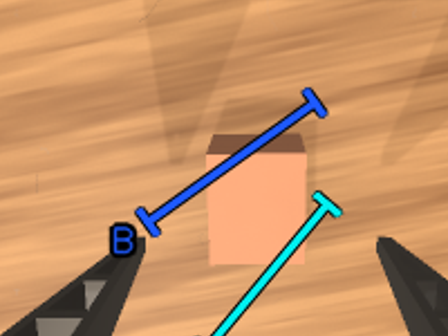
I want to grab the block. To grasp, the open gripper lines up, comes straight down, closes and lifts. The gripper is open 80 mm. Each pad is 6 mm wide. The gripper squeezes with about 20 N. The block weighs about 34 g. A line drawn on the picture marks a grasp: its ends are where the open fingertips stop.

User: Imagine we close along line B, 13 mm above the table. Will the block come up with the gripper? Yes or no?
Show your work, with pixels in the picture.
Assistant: Open fingertips: [147, 222] and [314, 102]
Way in: clear.
The fingers overlap it by 12 mm from their tips.
They meet a corner or a slope.
That's too steep for friction to hold.
Answer: No
